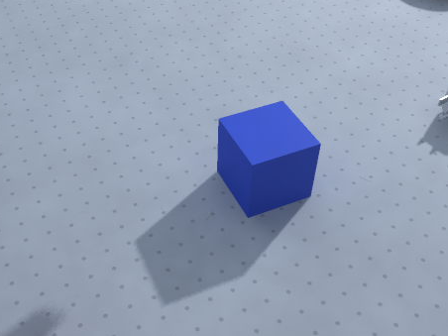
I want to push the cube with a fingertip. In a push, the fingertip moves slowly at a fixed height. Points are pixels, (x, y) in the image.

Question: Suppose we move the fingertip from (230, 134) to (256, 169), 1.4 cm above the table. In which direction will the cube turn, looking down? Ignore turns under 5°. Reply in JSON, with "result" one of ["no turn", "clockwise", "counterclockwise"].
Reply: {"result": "counterclockwise"}
